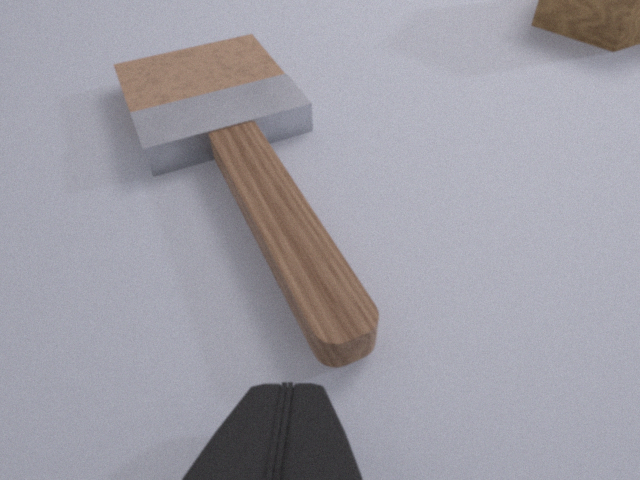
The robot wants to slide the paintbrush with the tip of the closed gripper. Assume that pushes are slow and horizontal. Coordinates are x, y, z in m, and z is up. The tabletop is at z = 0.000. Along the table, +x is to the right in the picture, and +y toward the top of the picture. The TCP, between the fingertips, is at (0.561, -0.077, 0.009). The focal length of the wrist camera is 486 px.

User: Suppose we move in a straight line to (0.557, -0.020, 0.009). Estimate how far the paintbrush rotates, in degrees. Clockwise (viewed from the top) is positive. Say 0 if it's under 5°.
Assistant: -10

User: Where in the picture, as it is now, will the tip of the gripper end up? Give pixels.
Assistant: (282, 218)

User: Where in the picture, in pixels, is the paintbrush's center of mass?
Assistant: (228, 130)

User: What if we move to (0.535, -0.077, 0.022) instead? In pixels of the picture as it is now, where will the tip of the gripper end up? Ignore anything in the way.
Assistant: (161, 364)
